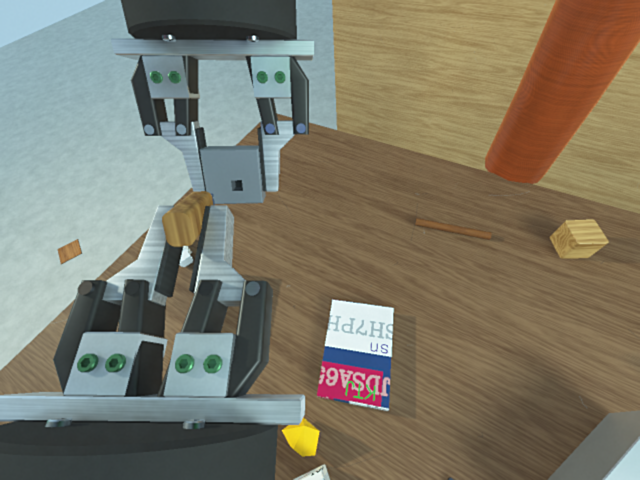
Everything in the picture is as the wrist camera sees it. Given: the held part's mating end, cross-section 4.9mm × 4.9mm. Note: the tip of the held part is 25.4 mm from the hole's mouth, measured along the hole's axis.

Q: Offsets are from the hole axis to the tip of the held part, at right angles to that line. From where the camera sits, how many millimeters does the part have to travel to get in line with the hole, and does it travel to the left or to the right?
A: 7 mm, to the right

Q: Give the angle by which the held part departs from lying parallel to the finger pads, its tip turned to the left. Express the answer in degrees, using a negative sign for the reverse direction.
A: 6

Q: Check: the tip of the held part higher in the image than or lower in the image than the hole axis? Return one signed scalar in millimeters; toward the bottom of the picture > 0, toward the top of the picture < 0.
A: 0
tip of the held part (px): (208, 199)
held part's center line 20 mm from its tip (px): (194, 213)
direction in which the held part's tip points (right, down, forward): [-0.08, -0.40, 0.91]
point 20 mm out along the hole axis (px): (228, 195)
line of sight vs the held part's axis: 22°
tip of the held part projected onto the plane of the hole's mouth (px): (222, 185)
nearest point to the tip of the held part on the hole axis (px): (225, 198)
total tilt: 1°
